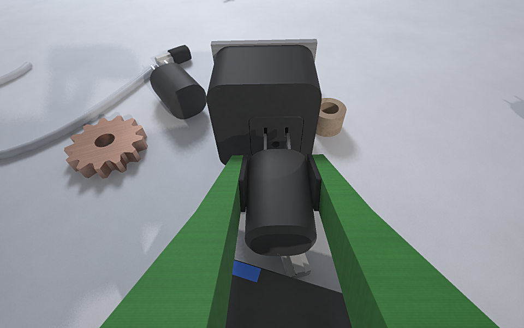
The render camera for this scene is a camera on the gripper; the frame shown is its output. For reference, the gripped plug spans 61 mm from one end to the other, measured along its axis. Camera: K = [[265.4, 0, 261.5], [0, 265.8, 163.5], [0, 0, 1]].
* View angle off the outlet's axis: 45.0°
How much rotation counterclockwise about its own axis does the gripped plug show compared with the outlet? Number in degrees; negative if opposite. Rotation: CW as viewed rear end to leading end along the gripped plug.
0.0
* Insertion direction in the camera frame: [0.01, -0.77, 0.64]
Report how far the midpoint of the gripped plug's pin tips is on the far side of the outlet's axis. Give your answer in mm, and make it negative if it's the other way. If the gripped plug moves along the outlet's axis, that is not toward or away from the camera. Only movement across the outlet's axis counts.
-4.9
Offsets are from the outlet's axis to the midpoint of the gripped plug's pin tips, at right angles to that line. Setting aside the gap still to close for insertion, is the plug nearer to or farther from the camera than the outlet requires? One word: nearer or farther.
nearer
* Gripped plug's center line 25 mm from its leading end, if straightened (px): (277, 178)
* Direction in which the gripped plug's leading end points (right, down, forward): [0.00, -0.77, 0.64]
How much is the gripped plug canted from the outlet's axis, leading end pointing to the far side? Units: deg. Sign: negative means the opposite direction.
0.0
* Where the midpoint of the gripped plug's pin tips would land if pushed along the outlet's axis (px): (275, 132)
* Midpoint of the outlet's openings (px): (275, 138)
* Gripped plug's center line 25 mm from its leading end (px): (277, 178)
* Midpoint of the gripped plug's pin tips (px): (276, 143)
